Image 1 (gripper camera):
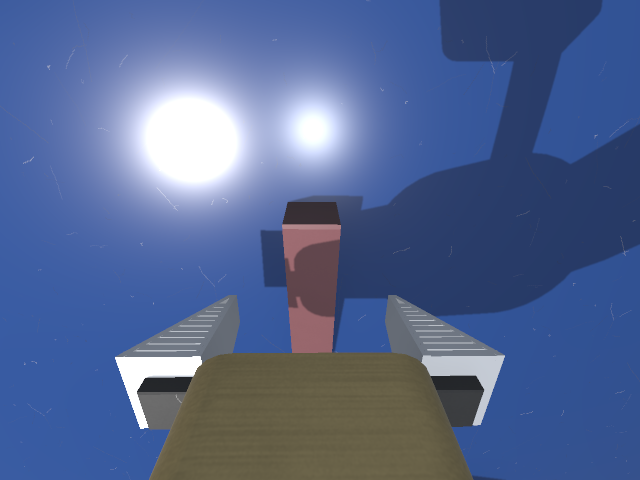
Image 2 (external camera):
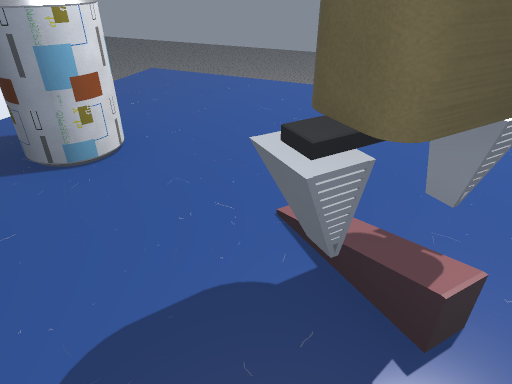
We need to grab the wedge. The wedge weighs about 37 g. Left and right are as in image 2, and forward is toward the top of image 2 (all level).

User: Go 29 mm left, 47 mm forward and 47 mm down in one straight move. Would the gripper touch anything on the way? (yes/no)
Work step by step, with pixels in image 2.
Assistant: Path of the gripper's tip: [387, 220] to [299, 238]
Height above the table: 34 mm to -13 mm
After 53 mm, a finger hits the table at [267, 263].
Answer: yes
